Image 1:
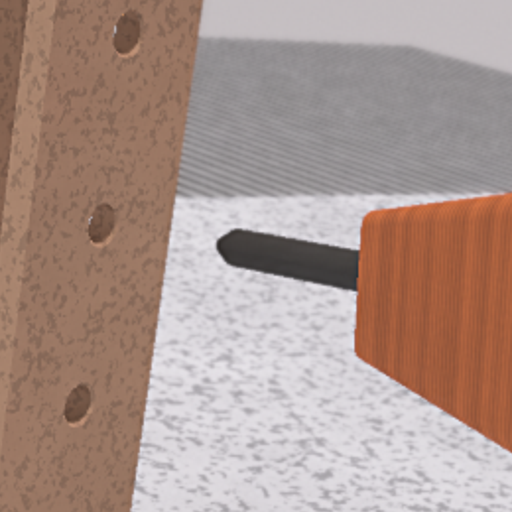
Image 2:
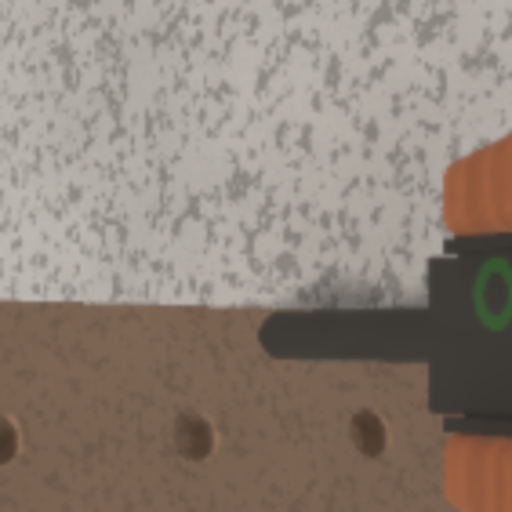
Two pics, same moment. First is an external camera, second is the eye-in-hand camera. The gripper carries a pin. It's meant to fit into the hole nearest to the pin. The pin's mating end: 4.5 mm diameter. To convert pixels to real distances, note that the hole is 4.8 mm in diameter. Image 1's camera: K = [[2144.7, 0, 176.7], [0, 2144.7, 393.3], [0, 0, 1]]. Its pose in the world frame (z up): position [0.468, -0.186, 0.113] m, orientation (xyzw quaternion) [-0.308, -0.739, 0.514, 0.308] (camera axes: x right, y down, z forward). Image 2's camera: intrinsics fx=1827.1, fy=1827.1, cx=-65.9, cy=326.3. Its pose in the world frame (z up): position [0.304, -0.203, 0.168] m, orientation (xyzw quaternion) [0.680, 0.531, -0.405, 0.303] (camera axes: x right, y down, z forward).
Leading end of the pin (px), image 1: x=221, y=244
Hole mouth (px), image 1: x=103, y=224
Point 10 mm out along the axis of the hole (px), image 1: x=169, y=245
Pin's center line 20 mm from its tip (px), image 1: x=335, y=266
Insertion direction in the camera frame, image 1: [-0.77, -0.28, 0.57]
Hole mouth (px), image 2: x=196, y=435
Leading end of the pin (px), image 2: x=266, y=335
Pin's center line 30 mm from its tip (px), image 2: x=475, y=334
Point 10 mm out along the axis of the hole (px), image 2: x=261, y=413
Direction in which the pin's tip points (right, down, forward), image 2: [-0.36, 0.01, 0.93]
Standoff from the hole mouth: 12 mm
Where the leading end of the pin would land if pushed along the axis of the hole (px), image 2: x=186, y=366
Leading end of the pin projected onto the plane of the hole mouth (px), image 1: x=140, y=219
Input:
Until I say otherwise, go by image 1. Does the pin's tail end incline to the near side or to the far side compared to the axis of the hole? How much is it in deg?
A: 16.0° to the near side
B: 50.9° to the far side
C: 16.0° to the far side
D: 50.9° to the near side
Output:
A
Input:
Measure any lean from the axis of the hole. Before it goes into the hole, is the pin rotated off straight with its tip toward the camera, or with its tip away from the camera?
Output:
It's rotated with its tip away from the camera.
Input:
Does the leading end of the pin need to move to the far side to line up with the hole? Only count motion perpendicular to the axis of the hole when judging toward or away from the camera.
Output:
No
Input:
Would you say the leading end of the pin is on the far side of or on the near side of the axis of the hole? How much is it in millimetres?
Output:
Far side, 7 mm
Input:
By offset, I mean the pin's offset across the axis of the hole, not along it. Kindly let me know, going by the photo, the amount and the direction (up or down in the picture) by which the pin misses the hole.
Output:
Up, 2 mm
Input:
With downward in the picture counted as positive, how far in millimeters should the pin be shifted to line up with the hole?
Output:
+2 mm
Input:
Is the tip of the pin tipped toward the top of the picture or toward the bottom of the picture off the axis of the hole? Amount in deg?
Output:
Down, 3.9°
